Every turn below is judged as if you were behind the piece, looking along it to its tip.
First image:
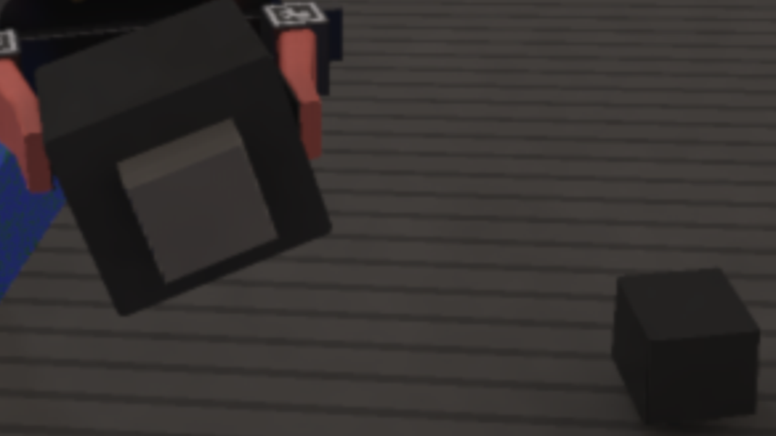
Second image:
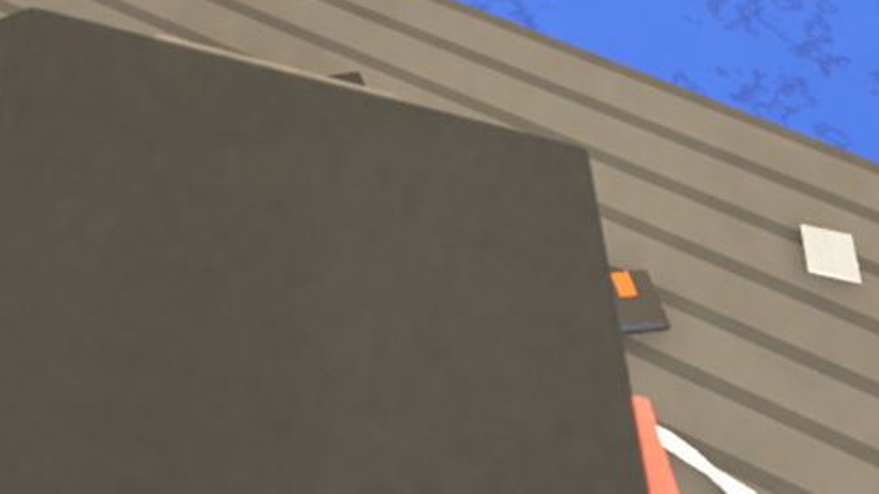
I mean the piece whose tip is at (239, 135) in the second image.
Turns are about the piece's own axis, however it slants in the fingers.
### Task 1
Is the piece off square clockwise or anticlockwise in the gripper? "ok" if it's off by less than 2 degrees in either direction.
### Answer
clockwise

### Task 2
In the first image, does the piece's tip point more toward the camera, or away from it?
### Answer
toward
